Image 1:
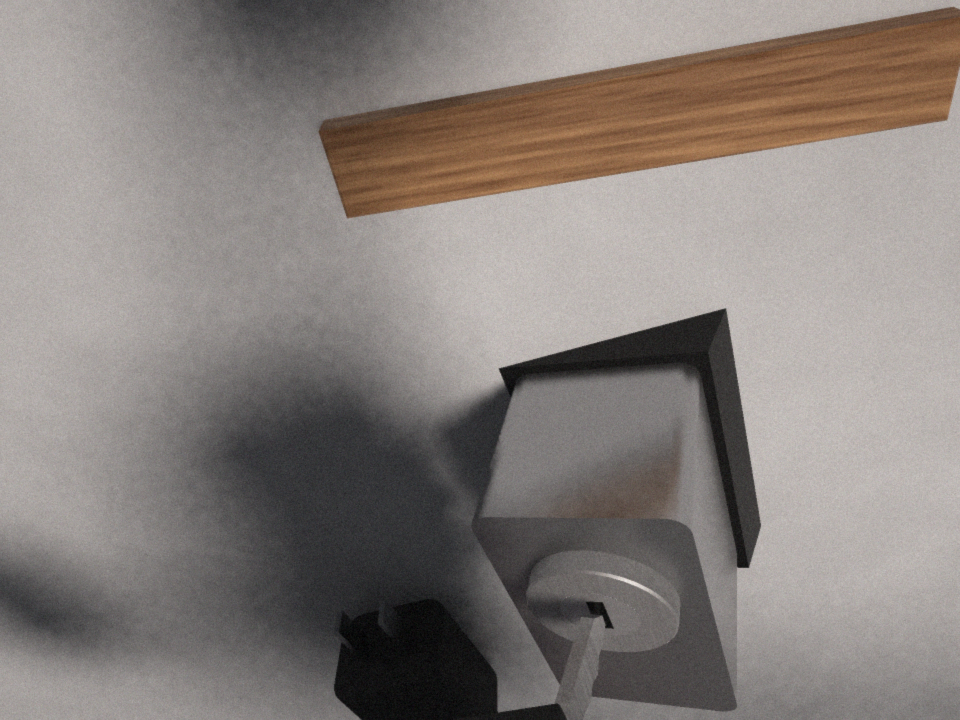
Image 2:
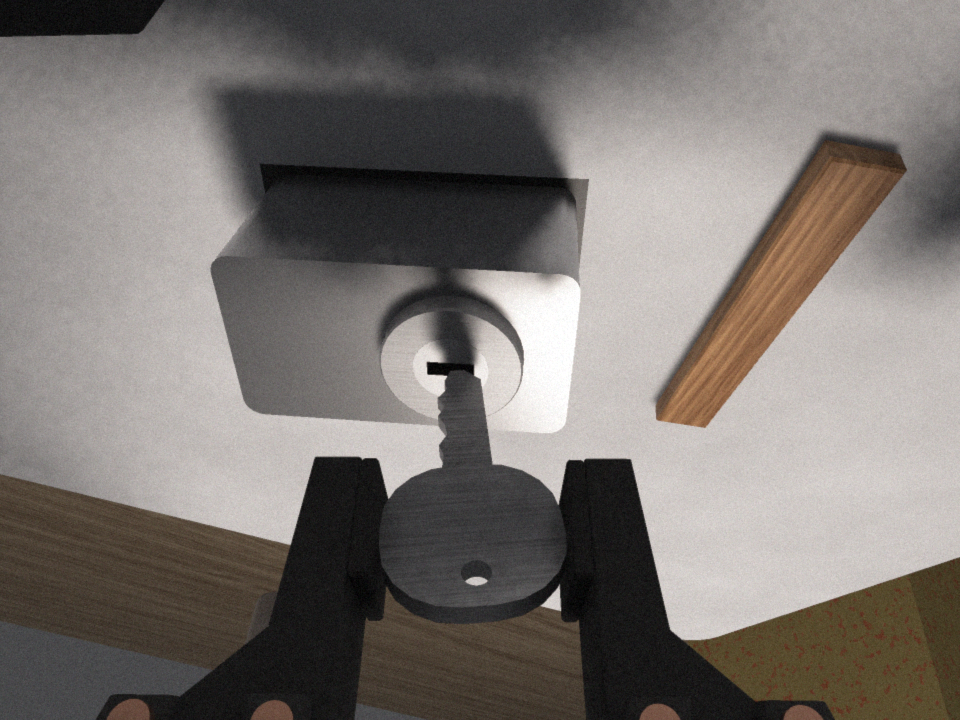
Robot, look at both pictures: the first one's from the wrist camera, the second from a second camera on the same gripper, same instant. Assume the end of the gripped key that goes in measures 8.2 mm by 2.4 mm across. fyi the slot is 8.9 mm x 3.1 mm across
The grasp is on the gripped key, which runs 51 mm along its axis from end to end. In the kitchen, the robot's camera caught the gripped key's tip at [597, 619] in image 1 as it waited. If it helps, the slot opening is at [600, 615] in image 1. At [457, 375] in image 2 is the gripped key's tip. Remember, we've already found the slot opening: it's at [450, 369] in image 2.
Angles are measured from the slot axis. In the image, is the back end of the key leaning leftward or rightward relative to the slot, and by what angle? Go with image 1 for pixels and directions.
Leftward, 6°
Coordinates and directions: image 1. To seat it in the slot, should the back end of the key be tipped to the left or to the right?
right
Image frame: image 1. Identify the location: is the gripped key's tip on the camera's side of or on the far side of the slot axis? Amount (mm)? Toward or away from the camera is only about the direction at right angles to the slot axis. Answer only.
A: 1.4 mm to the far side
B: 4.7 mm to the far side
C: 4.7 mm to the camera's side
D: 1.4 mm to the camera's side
D
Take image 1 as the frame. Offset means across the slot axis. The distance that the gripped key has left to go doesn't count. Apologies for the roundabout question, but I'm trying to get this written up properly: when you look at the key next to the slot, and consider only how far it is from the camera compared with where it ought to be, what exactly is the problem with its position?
It's too close to the camera
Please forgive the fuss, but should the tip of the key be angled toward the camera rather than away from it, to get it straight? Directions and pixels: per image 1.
Yes
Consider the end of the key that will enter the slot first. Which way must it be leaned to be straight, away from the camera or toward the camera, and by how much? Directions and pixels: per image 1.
Toward the camera, 8°
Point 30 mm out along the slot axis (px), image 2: [426, 491]
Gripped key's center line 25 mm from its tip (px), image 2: [466, 469]
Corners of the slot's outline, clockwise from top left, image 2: [426, 361], [474, 364], [474, 377], [427, 374]
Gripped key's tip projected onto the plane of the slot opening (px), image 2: [458, 370]
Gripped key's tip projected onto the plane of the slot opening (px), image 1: [598, 610]
